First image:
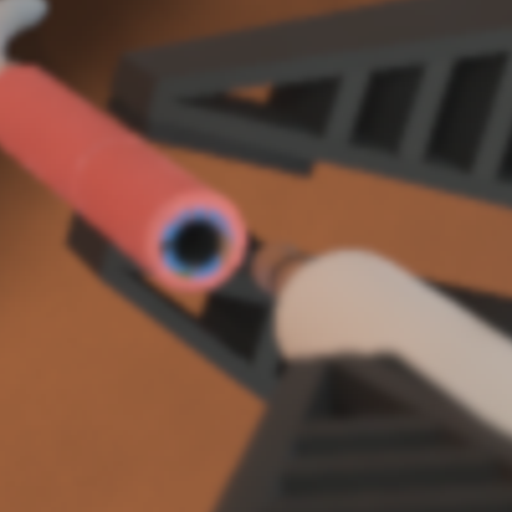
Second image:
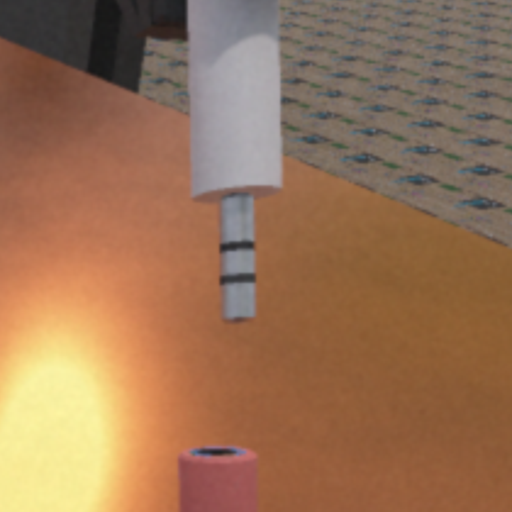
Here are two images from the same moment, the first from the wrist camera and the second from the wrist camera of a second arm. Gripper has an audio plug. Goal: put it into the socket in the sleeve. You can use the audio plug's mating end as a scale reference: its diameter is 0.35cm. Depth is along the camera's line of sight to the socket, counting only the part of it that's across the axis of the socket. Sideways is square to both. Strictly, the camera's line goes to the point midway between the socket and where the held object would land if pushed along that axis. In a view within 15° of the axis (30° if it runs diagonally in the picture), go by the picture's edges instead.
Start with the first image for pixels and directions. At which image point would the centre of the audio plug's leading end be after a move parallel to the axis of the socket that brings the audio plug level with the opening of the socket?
(194, 205)
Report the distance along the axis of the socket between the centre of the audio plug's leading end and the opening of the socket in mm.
13.9 mm
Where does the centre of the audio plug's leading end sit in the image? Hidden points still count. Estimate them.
(276, 265)
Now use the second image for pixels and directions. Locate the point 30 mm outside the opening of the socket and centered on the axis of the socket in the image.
(213, 174)
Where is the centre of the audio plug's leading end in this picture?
(238, 323)
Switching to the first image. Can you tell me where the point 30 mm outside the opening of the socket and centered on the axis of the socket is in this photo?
(394, 395)
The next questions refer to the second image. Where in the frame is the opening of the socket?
(217, 452)
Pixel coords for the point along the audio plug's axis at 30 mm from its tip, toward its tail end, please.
(233, 46)
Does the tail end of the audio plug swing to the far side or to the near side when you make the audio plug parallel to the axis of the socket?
Near side
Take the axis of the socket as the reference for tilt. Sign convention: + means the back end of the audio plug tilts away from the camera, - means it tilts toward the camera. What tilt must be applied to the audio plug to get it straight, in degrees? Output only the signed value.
-9
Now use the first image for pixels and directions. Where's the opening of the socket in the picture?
(196, 243)
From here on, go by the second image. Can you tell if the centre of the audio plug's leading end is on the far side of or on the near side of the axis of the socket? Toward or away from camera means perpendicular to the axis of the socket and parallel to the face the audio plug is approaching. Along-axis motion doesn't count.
Far side
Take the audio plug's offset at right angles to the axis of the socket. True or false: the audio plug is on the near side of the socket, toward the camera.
False
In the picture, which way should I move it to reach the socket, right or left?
left
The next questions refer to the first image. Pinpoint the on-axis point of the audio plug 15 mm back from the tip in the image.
(353, 324)
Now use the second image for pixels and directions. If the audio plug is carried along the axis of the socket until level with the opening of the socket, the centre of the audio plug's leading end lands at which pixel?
(239, 448)
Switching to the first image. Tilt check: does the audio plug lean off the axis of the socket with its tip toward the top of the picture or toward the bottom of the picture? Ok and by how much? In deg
Down, 5°
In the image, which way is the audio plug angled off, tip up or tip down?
Tip down
